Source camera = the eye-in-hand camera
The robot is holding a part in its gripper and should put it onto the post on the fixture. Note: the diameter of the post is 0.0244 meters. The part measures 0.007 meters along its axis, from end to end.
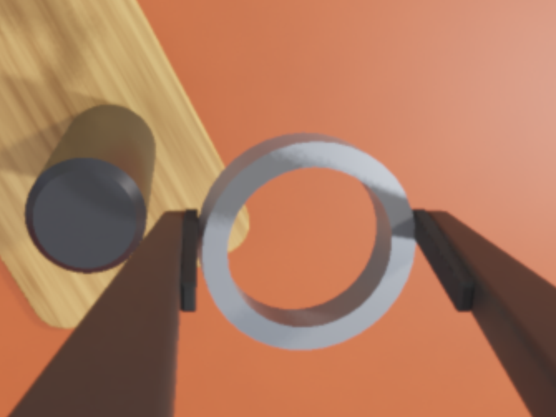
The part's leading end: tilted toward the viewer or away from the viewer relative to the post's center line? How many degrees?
Away, 1°
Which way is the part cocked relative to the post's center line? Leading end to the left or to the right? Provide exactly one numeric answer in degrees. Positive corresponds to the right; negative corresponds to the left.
-7
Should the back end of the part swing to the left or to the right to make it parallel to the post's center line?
Left
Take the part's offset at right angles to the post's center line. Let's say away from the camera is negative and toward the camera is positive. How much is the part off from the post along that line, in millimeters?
+10.4 mm
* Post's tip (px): (84, 220)
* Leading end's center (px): (298, 234)
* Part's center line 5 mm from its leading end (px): (306, 244)
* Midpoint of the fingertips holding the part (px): (304, 219)
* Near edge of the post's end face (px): (84, 170)
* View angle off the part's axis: 23°
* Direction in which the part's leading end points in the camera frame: [-0.14, -0.27, 0.95]
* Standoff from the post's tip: 35.8 mm
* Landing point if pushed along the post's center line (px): (276, 174)
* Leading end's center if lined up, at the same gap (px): (59, 290)
